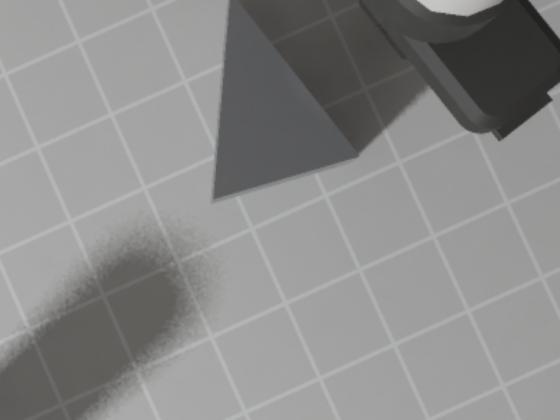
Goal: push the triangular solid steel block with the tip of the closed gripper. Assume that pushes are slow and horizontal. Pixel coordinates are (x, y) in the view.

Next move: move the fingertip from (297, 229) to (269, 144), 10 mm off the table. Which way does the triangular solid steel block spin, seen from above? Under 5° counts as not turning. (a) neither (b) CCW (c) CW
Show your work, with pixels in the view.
In the view, it goes mostly up.
The center of mass is at (264, 120).
The push's line passes through the center of mass.
Pushing up, through the center of mass, slides it with almost no turn.
Answer: a
